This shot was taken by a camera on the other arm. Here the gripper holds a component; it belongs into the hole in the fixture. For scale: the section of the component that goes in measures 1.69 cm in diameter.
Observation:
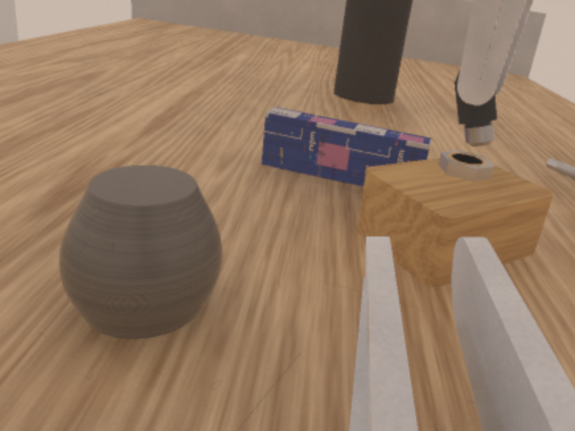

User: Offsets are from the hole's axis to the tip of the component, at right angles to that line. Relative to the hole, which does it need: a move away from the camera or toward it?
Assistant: toward

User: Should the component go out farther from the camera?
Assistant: No

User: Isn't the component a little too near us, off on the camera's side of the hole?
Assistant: No

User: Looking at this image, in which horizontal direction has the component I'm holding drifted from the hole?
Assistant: To the right.

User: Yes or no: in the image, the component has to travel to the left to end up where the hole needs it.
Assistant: Yes

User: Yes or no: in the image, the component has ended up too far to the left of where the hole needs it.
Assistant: No

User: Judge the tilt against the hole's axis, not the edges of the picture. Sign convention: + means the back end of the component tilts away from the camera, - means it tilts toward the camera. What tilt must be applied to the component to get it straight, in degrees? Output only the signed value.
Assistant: -4.5

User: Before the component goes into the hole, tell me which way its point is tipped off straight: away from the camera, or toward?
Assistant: Toward

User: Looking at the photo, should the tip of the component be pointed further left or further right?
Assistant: It should be pointed further left.

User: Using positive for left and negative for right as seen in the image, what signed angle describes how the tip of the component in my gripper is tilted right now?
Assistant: -19.3°
